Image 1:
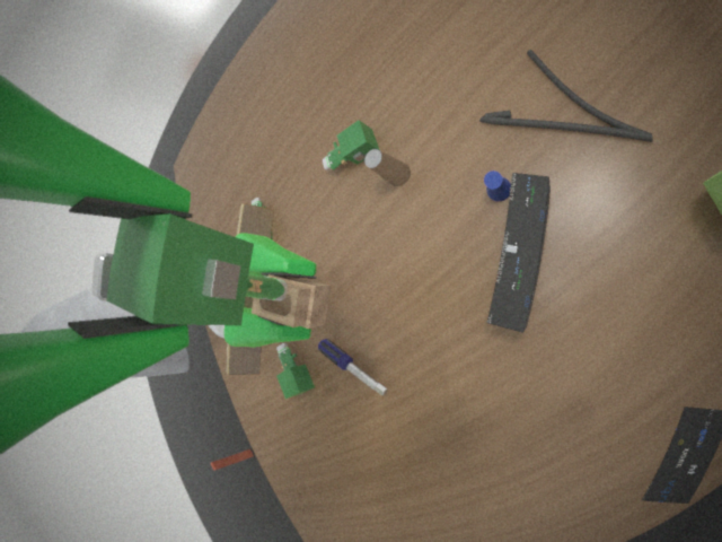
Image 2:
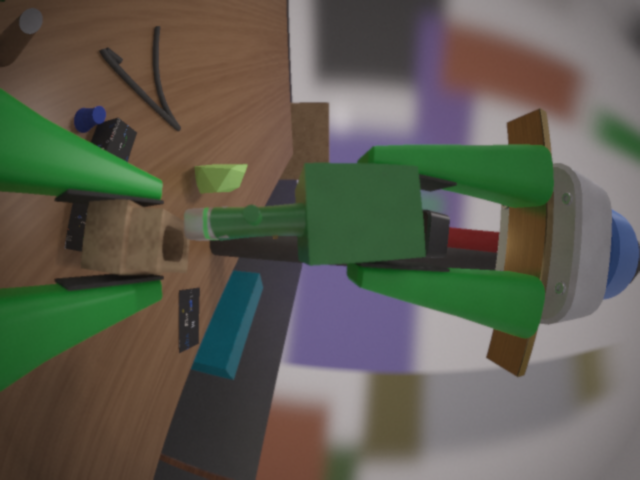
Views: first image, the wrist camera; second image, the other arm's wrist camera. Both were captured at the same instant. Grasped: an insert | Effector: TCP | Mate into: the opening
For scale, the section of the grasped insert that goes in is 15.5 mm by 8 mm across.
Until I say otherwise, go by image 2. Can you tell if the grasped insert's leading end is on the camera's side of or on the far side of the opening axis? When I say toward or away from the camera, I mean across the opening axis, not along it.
far side

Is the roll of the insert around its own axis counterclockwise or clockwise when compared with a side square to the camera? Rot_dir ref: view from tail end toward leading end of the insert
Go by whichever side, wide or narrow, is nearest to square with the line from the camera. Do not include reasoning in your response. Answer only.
clockwise

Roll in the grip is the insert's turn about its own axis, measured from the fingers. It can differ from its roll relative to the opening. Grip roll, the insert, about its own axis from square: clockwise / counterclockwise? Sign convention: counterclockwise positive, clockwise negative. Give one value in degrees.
-4.4

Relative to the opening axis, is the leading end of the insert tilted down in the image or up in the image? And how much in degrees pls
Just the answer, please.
down, 6.9 deg

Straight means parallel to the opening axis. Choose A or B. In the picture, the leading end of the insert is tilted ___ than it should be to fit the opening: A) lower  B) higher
A

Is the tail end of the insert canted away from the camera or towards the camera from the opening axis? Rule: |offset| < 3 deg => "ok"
ok

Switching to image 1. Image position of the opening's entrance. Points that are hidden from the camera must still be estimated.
(273, 302)

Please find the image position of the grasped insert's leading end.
(271, 289)

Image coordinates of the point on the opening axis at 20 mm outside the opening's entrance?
(238, 305)

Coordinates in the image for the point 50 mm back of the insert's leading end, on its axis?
(162, 269)

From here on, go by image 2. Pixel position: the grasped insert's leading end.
(192, 225)

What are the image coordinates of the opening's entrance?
(175, 245)

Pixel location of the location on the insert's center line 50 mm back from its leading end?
(367, 217)

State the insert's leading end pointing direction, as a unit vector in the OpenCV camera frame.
[-0.98, 0.05, -0.17]

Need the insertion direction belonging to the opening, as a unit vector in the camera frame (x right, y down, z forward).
[-0.99, -0.07, -0.14]

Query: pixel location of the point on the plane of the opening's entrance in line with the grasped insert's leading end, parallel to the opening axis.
(179, 225)

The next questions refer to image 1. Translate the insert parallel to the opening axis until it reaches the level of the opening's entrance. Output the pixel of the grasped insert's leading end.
(277, 288)

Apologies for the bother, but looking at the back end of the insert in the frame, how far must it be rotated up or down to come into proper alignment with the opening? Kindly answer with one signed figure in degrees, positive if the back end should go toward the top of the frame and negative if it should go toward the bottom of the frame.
-6.6°

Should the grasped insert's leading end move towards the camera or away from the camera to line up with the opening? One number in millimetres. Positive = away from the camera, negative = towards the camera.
2.7

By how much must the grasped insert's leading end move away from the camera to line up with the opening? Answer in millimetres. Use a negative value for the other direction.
2.7
